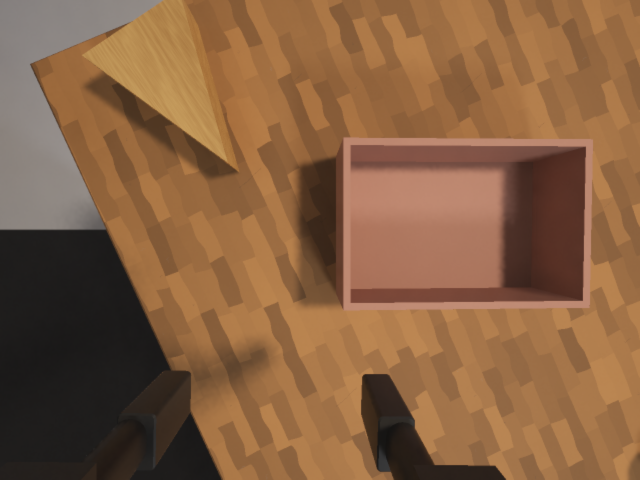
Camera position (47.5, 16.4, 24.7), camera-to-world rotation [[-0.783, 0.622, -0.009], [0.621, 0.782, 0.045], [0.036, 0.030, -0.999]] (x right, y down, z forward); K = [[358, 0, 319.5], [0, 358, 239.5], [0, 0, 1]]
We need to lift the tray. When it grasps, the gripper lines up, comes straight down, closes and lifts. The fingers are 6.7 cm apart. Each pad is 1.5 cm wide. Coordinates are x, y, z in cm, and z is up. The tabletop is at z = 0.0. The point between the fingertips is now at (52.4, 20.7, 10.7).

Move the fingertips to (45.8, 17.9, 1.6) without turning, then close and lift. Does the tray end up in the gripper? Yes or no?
Yes

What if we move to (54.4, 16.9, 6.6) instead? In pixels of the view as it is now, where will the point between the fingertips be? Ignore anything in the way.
(205, 323)

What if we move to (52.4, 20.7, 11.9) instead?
(273, 409)

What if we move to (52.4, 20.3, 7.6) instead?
(276, 357)

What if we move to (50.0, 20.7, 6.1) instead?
(320, 324)
